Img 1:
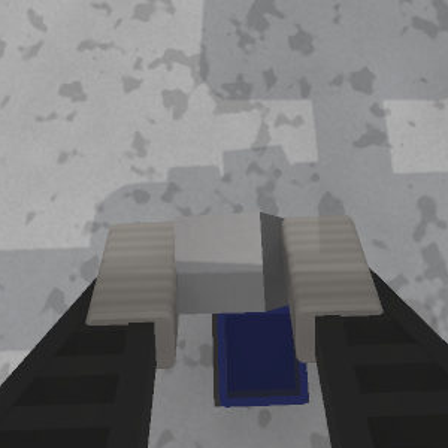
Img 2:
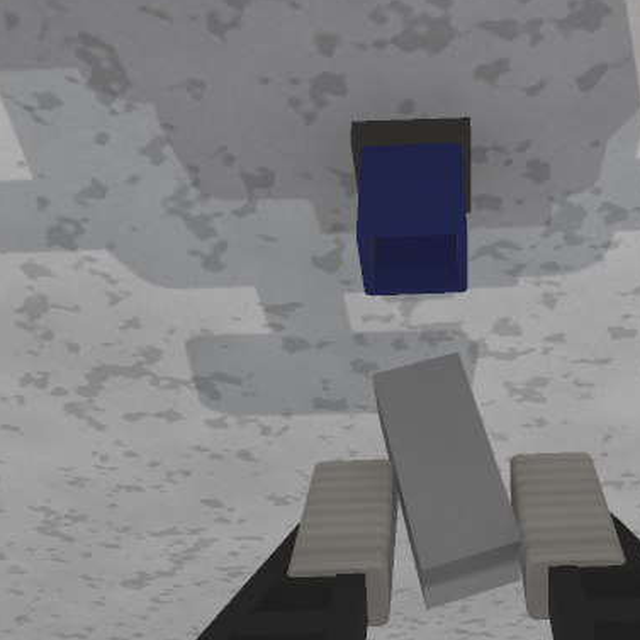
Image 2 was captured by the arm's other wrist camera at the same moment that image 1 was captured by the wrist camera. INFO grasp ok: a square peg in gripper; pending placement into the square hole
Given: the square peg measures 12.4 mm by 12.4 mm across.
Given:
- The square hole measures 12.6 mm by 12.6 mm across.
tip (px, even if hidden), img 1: (260, 262)
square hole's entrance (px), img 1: (261, 354)
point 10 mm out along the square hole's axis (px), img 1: (263, 357)
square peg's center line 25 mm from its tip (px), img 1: (221, 262)
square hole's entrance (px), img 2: (413, 263)
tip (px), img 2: (417, 387)
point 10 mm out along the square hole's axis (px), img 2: (414, 324)
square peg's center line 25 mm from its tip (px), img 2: (468, 559)
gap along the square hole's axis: 11.4 mm
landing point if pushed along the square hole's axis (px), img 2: (417, 318)
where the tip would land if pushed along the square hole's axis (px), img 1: (258, 266)
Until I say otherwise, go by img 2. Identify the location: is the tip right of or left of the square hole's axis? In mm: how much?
right, 0.5 mm
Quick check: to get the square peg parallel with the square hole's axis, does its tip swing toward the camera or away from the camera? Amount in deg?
toward, 3.6°
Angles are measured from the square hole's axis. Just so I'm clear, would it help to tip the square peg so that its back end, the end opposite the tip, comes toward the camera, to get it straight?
No
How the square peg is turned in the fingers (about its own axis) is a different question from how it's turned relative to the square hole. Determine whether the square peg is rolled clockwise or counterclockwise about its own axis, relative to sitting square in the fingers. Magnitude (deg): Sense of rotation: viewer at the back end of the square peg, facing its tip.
counterclockwise, 0.4°
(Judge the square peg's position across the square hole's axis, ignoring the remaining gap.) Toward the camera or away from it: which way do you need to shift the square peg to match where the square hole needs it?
Toward
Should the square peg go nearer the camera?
Yes
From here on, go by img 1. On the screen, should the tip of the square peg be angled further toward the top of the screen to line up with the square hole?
No
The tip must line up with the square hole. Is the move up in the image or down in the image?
down
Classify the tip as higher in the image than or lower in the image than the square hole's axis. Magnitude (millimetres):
higher, 14.1 mm
